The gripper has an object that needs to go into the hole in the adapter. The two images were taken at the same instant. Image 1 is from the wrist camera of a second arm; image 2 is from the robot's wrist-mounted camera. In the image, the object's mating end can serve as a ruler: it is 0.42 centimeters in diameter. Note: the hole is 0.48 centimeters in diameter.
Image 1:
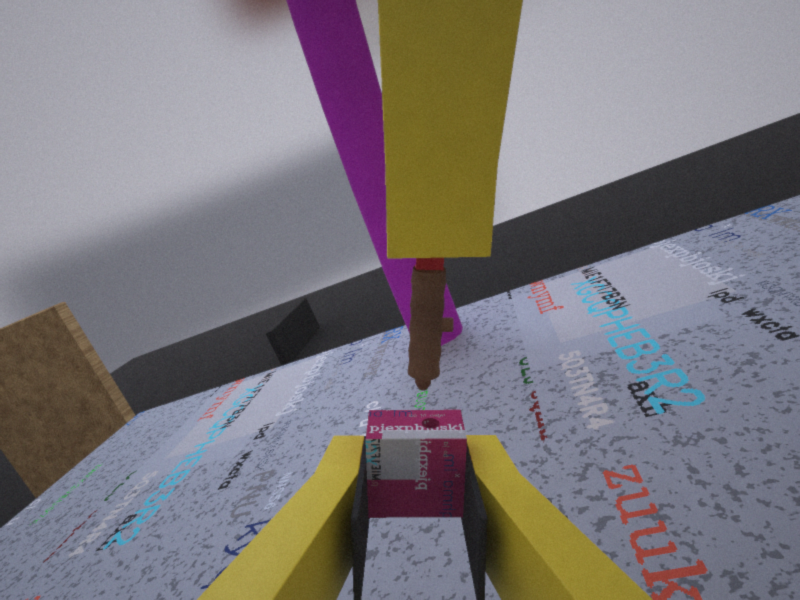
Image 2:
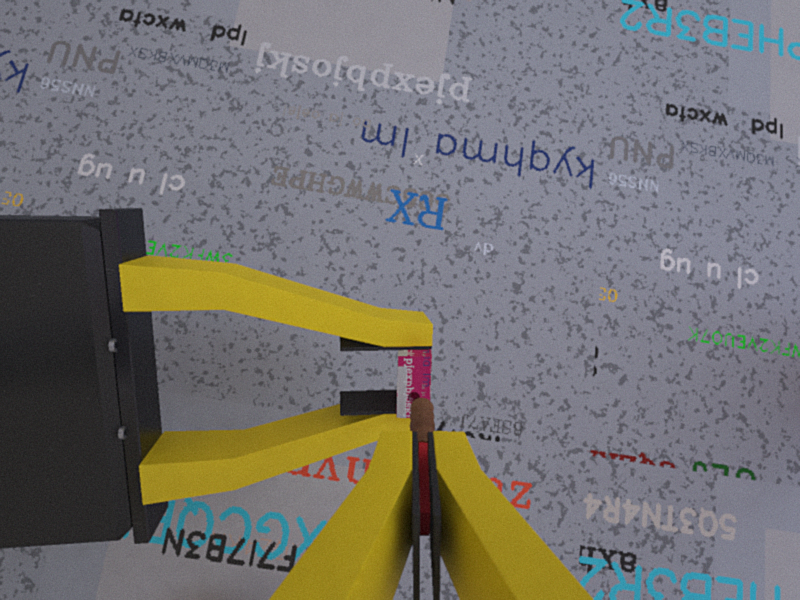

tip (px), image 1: x=422, y=387
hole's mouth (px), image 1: x=430, y=423
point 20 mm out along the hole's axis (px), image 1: x=431, y=354
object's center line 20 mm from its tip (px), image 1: x=426, y=317
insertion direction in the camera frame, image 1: [0.01, 0.94, 0.34]
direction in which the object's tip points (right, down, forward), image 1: [-0.03, 0.93, 0.35]
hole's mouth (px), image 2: x=413, y=397
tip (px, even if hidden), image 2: x=421, y=402
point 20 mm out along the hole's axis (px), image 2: x=414, y=421
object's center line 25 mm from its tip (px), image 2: x=422, y=438
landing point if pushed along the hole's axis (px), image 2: x=421, y=392
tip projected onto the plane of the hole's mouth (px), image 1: x=422, y=417
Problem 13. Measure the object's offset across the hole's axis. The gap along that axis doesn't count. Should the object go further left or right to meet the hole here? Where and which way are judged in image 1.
right
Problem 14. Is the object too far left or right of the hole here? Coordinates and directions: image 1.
left
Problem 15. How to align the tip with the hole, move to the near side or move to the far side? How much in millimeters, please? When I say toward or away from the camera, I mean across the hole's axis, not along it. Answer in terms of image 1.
near side, 2.6 mm
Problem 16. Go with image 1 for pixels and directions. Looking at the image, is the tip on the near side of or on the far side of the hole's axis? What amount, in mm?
far side, 2.6 mm
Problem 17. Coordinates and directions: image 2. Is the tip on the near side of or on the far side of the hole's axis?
near side
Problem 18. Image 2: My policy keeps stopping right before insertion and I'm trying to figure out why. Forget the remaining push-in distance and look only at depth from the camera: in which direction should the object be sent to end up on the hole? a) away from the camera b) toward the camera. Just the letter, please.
a
